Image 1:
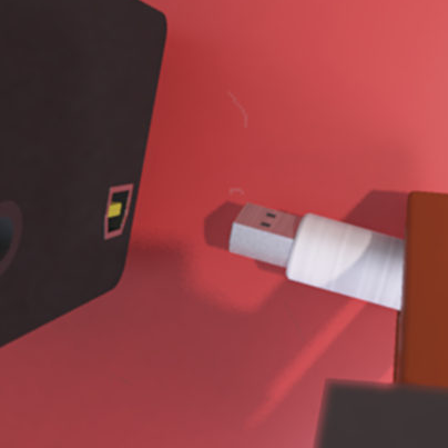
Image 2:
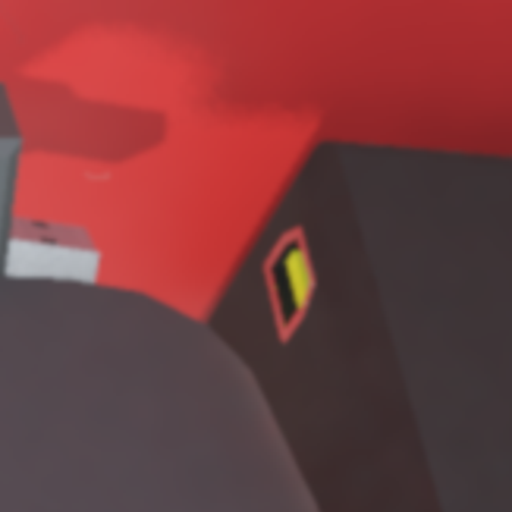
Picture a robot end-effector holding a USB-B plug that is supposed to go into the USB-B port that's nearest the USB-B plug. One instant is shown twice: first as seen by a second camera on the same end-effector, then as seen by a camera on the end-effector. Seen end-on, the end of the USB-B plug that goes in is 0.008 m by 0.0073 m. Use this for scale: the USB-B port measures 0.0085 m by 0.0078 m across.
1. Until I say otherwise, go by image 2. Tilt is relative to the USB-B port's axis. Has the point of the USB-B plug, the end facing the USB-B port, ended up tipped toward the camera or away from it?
Away from it
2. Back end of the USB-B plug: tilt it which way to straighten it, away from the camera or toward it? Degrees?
Away from the camera, 5°
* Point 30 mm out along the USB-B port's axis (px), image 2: (23,256)
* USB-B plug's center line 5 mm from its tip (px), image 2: (40,261)
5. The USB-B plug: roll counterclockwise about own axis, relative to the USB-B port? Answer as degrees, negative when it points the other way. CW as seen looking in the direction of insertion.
24
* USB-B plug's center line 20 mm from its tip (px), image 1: (336,256)
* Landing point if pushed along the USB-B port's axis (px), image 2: (289,286)
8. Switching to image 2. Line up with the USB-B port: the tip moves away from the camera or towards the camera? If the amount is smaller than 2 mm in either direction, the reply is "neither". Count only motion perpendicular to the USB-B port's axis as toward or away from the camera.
neither
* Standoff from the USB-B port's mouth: 23 mm
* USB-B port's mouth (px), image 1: (117,211)
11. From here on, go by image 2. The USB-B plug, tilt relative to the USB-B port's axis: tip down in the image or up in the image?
Down
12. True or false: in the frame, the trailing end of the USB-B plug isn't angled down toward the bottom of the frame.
True
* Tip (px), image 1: (236,227)
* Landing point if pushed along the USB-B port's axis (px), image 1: (116,208)
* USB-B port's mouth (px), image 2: (290,279)
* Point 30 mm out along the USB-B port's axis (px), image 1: (271,235)
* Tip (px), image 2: (83,268)
